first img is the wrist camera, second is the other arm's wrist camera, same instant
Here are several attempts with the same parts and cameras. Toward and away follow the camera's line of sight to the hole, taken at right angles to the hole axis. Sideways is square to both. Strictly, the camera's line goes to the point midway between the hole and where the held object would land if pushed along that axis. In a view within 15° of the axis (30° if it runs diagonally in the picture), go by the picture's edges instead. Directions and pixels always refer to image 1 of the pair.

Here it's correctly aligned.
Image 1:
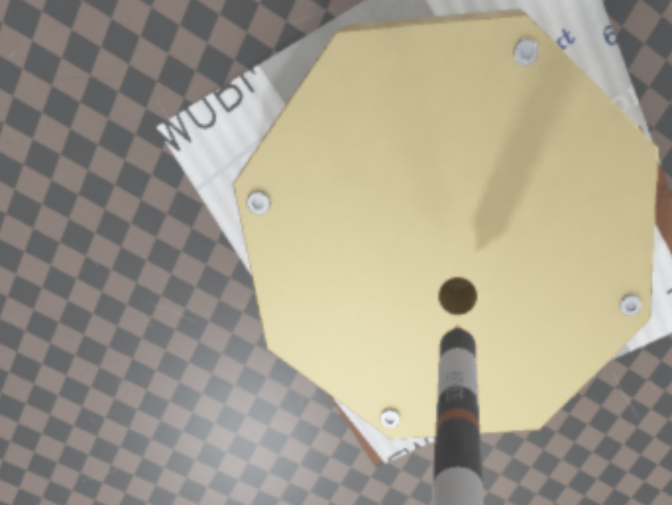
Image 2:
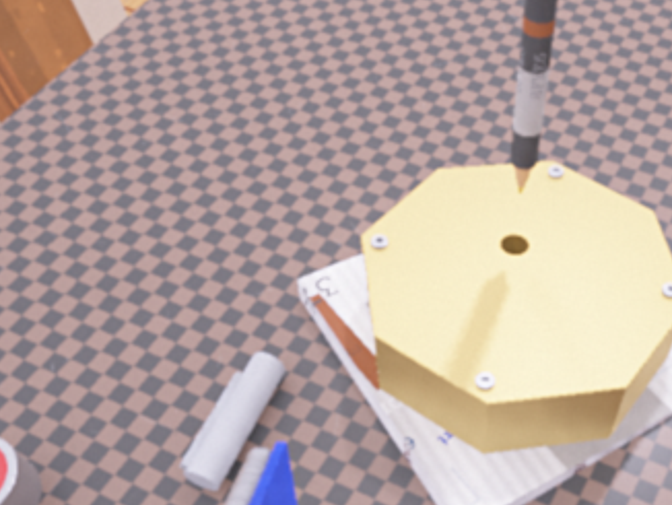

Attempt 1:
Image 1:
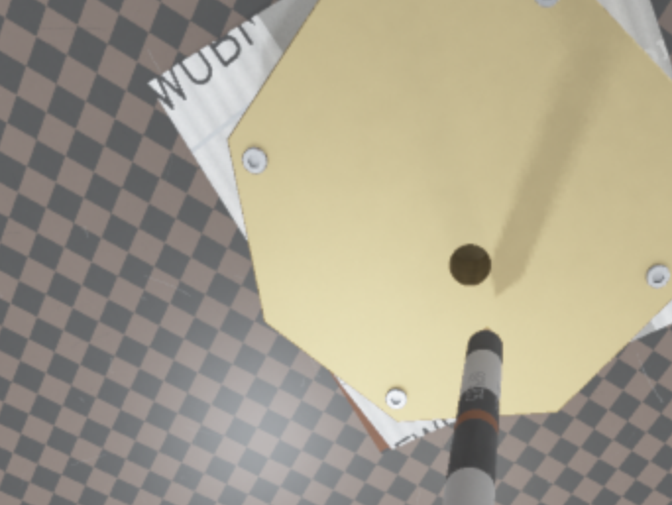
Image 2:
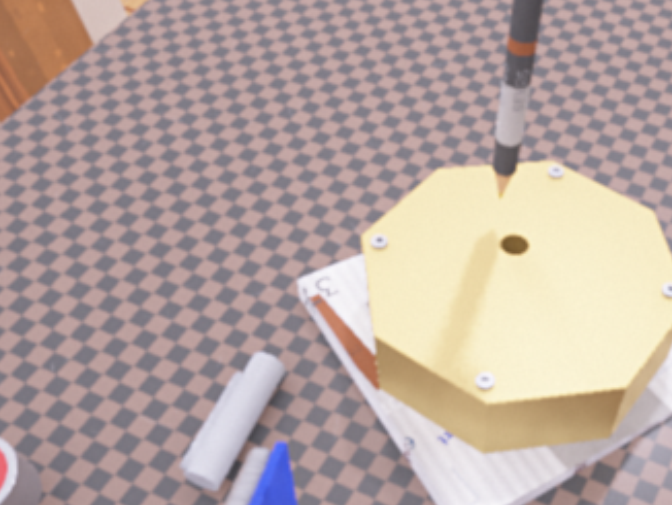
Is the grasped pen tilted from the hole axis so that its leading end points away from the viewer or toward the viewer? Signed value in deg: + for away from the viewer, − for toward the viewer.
0
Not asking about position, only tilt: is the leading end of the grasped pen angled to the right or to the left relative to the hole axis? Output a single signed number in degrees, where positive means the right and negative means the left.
3
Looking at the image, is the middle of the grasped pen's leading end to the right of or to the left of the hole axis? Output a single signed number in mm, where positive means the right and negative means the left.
4.5
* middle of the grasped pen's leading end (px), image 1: [487, 328]
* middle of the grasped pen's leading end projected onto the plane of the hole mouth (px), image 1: [486, 314]

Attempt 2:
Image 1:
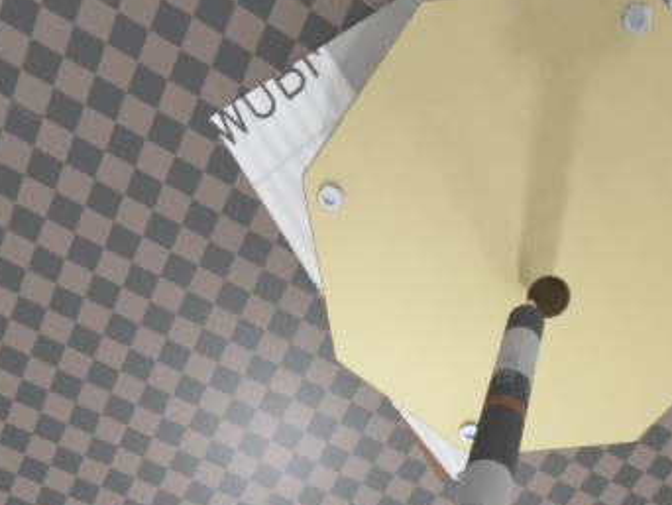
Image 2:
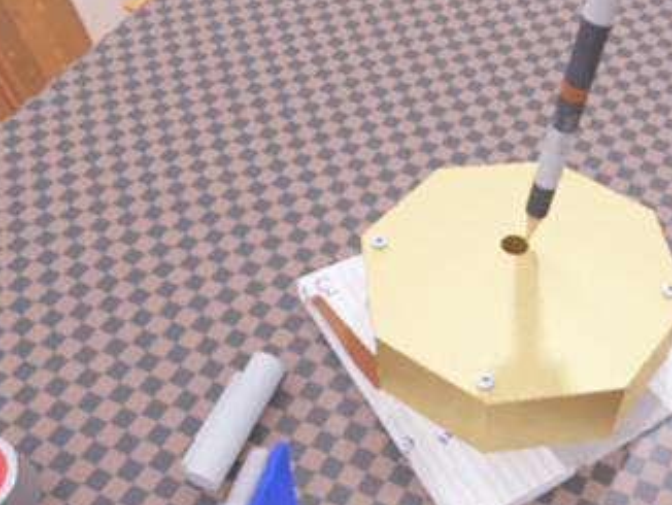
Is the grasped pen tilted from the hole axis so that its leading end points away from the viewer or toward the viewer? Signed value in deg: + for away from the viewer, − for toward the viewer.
-1
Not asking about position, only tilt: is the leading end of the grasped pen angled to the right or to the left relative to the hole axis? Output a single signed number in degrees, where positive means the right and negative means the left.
10
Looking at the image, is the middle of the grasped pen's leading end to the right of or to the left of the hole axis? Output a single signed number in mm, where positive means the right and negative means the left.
-4.4
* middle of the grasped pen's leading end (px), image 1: [531, 300]
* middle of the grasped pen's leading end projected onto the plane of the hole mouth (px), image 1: [531, 298]

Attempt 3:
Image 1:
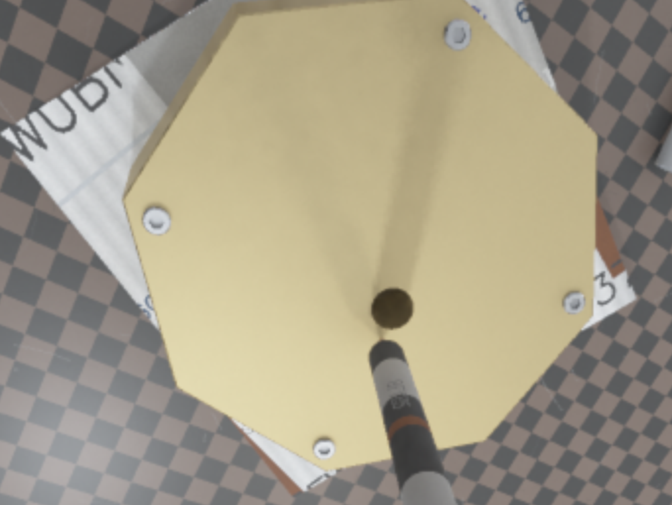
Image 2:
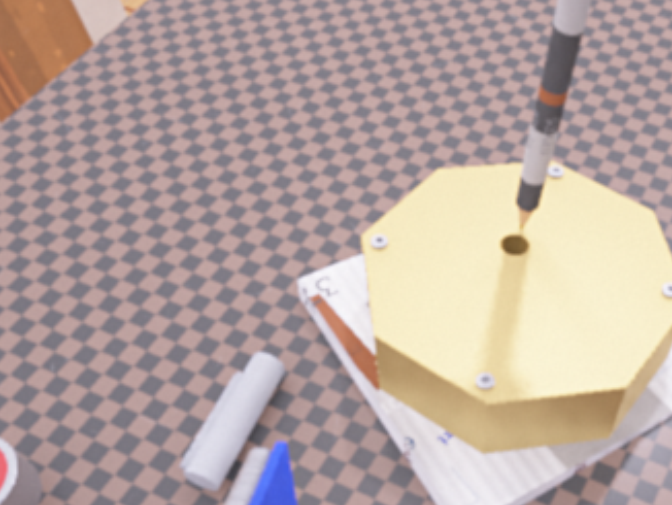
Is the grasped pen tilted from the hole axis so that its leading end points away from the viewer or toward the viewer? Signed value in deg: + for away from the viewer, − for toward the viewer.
5
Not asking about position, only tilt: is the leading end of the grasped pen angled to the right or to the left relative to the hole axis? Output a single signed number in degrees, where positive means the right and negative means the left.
3
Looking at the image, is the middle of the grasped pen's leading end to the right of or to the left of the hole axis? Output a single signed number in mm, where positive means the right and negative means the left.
-6.0
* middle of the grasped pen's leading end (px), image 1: [381, 338]
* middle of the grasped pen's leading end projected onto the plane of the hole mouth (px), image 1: [381, 338]
